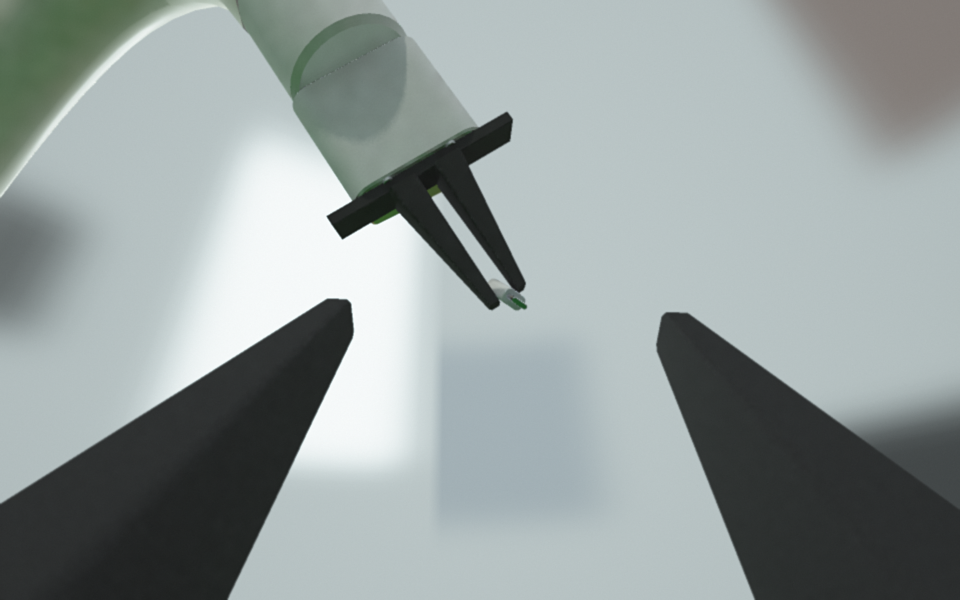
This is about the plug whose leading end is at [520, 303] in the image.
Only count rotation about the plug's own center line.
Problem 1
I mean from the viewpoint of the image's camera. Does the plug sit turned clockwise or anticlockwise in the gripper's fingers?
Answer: anticlockwise

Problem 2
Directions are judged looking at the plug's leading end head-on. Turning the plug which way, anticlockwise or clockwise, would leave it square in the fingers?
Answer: clockwise
